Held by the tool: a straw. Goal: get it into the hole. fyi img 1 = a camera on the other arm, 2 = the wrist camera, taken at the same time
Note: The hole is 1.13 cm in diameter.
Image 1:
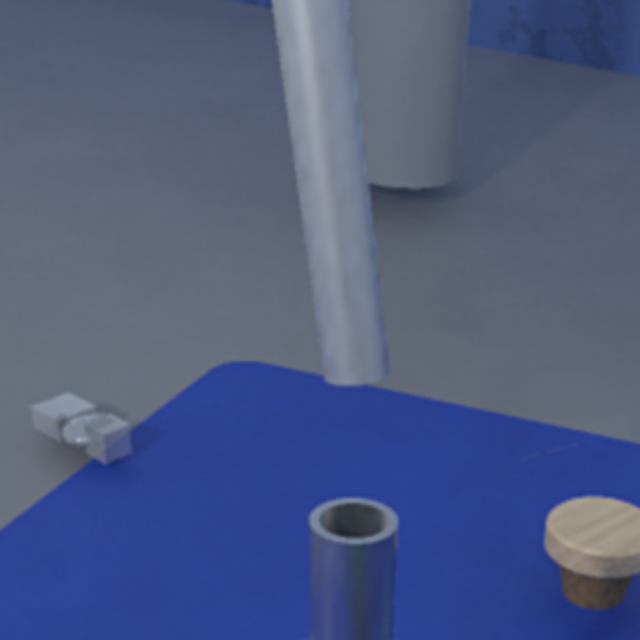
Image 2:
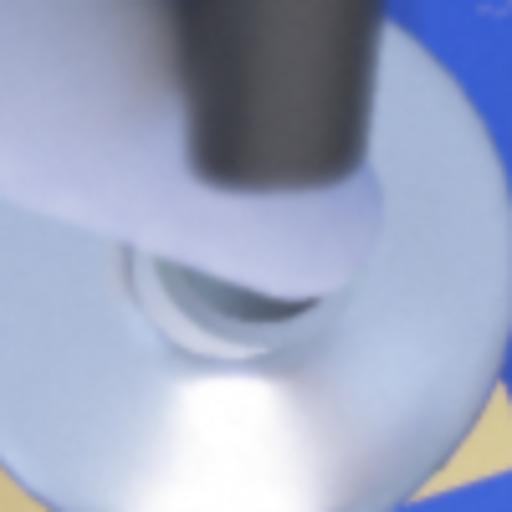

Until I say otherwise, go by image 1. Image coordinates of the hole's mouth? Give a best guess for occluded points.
(354, 520)

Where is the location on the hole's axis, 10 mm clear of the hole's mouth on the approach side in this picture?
(355, 466)

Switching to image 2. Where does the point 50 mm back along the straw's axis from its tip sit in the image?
(184, 139)

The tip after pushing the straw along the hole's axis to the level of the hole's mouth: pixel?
(262, 236)

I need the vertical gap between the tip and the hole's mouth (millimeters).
26 mm

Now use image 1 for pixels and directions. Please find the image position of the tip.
(357, 374)

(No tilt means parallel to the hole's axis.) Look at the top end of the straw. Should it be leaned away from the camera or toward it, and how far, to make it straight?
Toward the camera, 6.4 degrees

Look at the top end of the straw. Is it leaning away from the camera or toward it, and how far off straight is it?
Away from the camera, 6.4 degrees

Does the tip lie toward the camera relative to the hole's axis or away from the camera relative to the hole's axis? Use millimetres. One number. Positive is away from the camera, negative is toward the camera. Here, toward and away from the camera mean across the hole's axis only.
0

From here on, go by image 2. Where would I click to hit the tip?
(296, 211)

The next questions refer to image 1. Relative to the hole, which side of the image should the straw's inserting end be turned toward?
Left

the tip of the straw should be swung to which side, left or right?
left

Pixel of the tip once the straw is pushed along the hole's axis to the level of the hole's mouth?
(354, 520)

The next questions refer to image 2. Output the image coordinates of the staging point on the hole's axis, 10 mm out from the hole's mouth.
(273, 226)

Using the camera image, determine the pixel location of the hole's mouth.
(261, 235)

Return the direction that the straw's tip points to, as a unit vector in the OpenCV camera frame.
[0.18, -0.01, 0.98]
